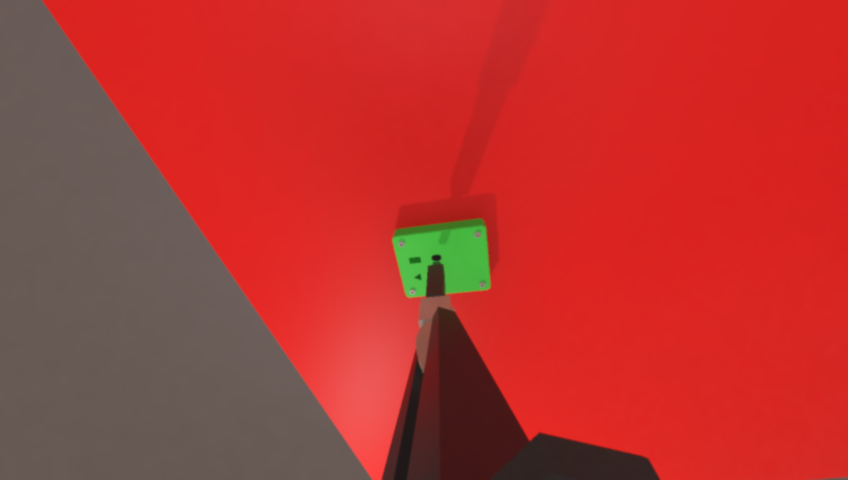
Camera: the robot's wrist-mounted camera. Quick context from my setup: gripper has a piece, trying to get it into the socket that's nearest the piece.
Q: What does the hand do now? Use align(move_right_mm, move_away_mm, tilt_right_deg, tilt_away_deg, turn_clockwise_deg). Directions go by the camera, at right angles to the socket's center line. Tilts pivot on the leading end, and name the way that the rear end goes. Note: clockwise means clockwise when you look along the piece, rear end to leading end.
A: align(-0.2, 0.1, 0, 0, -1)

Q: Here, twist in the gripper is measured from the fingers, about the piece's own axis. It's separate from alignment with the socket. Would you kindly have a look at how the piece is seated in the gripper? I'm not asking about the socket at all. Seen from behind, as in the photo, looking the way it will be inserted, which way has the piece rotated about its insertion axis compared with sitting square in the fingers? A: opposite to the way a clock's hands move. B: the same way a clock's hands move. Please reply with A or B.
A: A

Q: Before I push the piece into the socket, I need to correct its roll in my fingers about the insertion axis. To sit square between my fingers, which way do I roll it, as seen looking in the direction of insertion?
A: Clockwise

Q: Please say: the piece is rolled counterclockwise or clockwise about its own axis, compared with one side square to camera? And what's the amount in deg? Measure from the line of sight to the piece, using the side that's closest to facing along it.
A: Hard to tell from this view: somewhere between 12° clockwise and 20° counterclockwise. A closer look or another angle would help.

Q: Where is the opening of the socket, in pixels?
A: (436, 257)

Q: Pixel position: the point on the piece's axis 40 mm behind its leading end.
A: (435, 307)

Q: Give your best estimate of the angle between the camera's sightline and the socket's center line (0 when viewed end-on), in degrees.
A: 32°

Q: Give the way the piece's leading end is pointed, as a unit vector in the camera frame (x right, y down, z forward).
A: [0.05, -0.48, 0.88]

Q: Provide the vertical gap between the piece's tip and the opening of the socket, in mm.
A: 6.9 mm

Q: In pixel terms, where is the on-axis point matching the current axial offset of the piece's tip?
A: (436, 263)

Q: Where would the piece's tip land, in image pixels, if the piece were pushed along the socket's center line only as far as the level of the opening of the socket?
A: (436, 257)

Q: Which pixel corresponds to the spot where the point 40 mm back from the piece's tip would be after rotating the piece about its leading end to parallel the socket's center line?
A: (435, 307)
